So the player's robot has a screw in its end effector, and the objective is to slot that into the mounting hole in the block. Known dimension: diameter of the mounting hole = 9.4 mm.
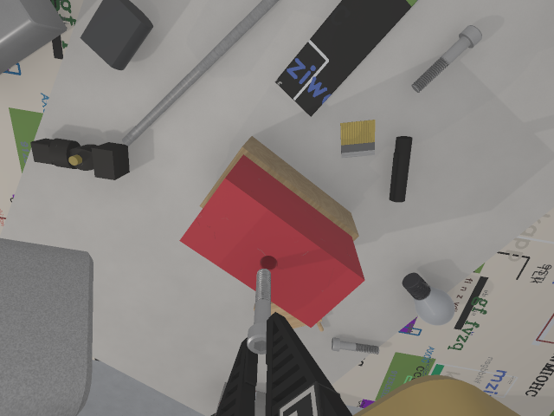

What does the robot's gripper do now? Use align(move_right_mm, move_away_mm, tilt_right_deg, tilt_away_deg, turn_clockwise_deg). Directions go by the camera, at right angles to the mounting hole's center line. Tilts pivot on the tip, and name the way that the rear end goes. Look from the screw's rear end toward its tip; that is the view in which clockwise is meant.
align(1.5, -3.4, -6, -4, 0)
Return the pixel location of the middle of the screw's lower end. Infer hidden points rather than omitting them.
[263, 273]
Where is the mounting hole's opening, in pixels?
[268, 263]
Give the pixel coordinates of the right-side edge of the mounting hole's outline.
[276, 265]
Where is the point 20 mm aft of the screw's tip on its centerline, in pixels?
[263, 300]
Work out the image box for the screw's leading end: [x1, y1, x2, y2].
[257, 268, 270, 278]
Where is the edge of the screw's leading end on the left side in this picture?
[257, 272]
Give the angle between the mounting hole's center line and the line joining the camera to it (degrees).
34
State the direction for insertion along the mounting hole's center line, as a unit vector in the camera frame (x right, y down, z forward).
[0.08, -0.39, 0.92]
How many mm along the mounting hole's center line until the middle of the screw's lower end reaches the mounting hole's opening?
5.6 mm
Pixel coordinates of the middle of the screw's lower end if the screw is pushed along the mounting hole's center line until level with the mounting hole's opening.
[265, 267]
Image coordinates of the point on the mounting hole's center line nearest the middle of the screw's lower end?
[267, 269]
